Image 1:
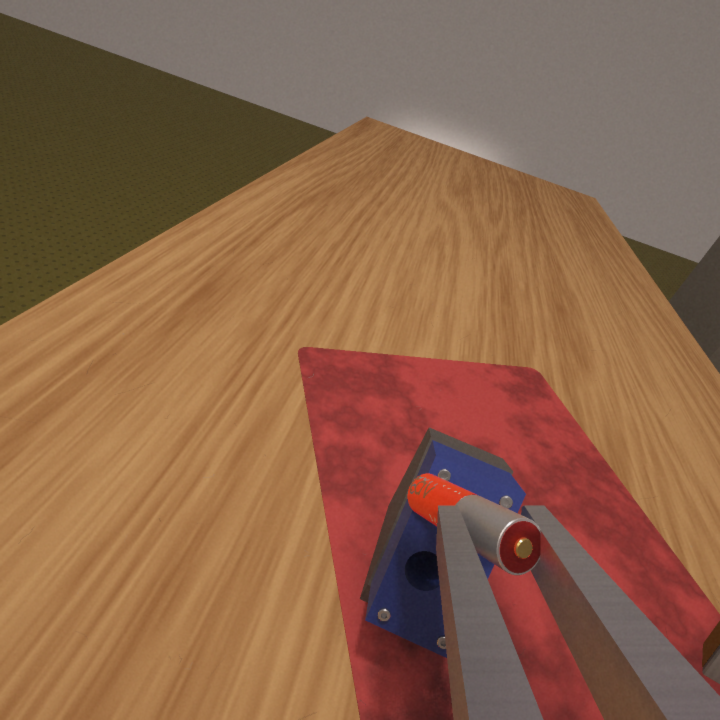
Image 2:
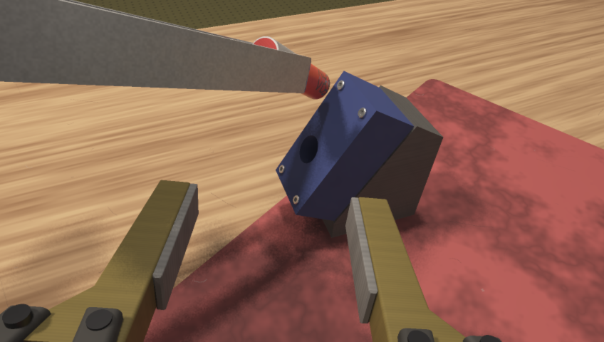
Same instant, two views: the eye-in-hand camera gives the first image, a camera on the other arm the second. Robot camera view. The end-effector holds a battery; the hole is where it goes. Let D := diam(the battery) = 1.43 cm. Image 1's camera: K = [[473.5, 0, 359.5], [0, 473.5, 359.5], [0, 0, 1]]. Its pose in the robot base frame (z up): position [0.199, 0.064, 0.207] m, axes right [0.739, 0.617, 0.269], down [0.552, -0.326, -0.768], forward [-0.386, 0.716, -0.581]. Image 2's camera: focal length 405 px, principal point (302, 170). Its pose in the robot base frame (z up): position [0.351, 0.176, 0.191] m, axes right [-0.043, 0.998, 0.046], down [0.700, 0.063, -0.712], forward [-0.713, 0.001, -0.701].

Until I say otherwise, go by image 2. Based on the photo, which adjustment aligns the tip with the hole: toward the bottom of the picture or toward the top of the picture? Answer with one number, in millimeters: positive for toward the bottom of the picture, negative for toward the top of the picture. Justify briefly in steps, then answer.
Tip at (317, 85), hole at (308, 149)
Gap along the axis ≈ 9.2 mm
Pushed straight in, it lands at (330, 90)
Its miss has a component of 62.3 px toward the top of the picture
Scale that way ≈ 1.96 px/mm
Offset = 62.3 / 1.96 = 31.8 mm
Final answer: 31.8

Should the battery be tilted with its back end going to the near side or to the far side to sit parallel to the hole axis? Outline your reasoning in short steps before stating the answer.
If it were straight, the battery would be seen about 55° from end-on
It's seen about 29° from end-on
Its back end leans 55 - 29 = 26° to the near side, so its tip points to the far side
Final answer: far side

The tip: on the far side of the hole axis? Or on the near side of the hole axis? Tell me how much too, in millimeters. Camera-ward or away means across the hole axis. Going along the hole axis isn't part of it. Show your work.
Image 2: tip at (317, 85), hole at (308, 149)
Image 1: tip at (425, 493), hole at (425, 571)
Let g be the gap along the axis, d the offset away from image 2's camera, and s the offset downward in image 2
s ≈ -31.8 mm
In image 2 it looks 4.7 mm out along the axis: 0.8 g + 0.6 d + 0.06 s = 4.7
In image 1 it looks 2.0 mm across the axis (right is positive): -1.0 d - 0.02 s = 2.0
Solving: g = 9.3 mm, d = -1.4 mm
Final answer: near side, 1.4 mm
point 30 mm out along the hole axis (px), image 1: (428, 618)
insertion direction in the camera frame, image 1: [0.10, -0.04, 0.99]
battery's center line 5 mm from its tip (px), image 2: (312, 82)
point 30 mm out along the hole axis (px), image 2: (260, 135)
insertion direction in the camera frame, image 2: [0.78, 0.19, 0.60]
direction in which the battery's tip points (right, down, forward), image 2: [0.45, 0.05, 0.89]
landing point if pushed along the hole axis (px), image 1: (424, 485)

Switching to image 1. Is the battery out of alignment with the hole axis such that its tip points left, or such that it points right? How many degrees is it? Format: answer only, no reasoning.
left, 26°

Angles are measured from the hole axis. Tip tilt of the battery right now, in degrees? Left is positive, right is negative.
+26°
